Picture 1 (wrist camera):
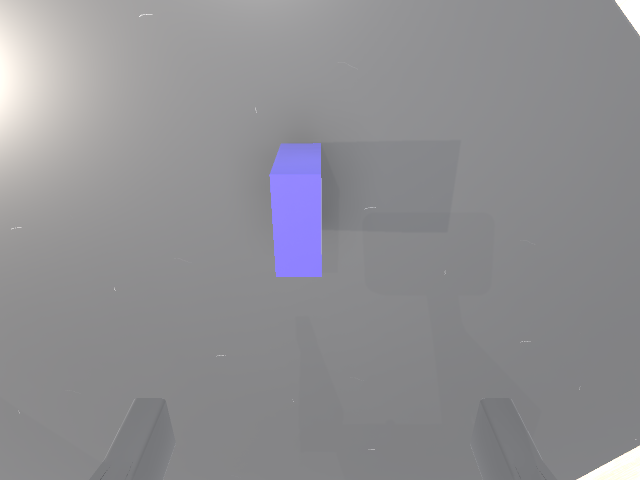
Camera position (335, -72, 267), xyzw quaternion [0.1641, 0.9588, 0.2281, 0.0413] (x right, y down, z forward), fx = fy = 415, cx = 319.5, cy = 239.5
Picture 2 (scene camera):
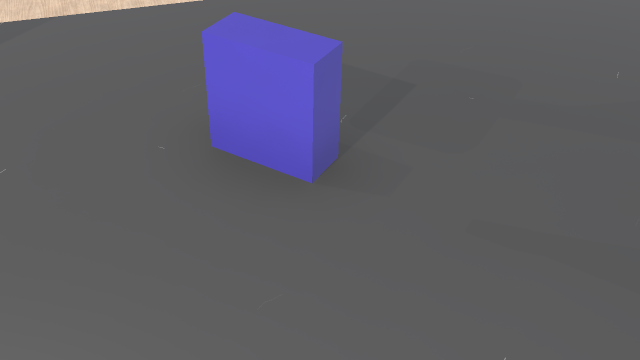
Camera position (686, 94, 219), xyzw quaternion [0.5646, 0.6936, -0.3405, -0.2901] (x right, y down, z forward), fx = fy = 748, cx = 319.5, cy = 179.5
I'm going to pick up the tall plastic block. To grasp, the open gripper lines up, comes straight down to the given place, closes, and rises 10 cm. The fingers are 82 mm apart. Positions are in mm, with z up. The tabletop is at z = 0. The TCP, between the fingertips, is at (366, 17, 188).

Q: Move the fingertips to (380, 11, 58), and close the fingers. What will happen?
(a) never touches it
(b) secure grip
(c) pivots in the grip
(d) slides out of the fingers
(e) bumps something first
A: b

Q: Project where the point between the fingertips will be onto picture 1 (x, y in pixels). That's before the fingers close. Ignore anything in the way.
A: (295, 220)

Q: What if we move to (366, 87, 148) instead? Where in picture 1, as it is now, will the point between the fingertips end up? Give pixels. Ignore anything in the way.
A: (376, 449)

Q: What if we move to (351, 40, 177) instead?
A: (392, 428)

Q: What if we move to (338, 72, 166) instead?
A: (445, 450)

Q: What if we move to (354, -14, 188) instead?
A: (328, 321)

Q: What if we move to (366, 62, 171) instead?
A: (364, 463)

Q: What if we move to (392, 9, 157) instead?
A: (241, 344)
